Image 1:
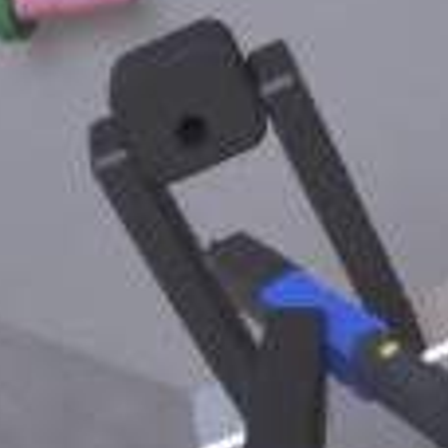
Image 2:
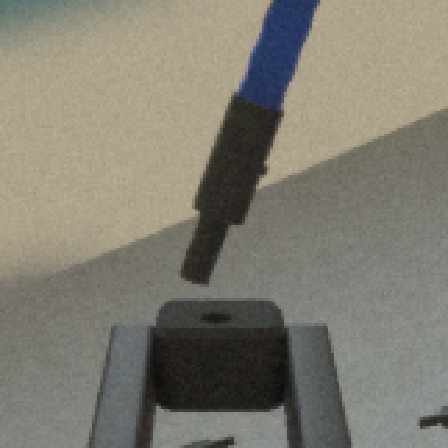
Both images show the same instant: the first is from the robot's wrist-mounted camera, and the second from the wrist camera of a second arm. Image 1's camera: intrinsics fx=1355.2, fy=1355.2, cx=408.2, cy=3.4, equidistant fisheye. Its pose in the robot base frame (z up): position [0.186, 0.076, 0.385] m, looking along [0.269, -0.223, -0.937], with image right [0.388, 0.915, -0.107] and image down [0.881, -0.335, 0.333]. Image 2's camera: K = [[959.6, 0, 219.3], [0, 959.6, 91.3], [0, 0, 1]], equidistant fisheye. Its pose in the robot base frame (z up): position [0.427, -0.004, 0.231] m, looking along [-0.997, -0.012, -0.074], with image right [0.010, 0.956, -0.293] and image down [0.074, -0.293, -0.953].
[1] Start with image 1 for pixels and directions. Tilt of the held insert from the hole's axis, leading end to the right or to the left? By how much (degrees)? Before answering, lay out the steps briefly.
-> Leading end at (218, 253)
50 mm back along its center line: (343, 341)
If it were straight, that would be at (232, 396)
The difference has a component of 115.5 px to the right
At about 7.27 px/mm, that's 115.5 / 7.27 = 15.9 mm
Its back end leans asin(15.9 / 50) = 19° that way, so its leading end points to the left
Final answer: Left, 19°
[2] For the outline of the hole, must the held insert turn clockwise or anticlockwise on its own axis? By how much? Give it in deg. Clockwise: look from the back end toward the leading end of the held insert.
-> Can't tell exactly from this view: somewhere between 21° clockwise and 9° anticlockwise. I'd look again from closer, or from another side.
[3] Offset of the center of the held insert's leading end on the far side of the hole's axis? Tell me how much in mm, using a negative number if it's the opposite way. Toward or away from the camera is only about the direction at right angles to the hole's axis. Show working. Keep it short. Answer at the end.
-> Image 1: leading end at (218, 253), hole at (192, 132)
Image 2: leading end at (193, 278), hole at (216, 318)
Let g be the gap along the axis, d the offset away from image 1's camera, and s the offset to the right in image 1
s ≈ 3.0 mm
In image 1 it looks 20.9 mm out along the axis: 0.31 g + 0.95 d - 0.02 s = 20.9
In image 2 it looks 6.6 mm out along the axis: 0.95 g - 0.28 d - 0.11 s = 6.6
Solving: g = 12.6 mm, d = 18.0 mm
Final answer: 18.0
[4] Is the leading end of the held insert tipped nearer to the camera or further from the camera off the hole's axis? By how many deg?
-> Further, 7°
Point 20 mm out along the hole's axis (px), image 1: (194, 171)
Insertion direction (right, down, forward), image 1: [-0.17, -0.22, 0.96]
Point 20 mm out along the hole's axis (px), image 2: (216, 214)
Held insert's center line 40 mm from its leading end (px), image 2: (276, 52)
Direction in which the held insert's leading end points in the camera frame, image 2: [-0.34, 0.94, 0.08]
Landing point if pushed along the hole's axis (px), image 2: (193, 349)
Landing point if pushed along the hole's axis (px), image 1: (216, 226)
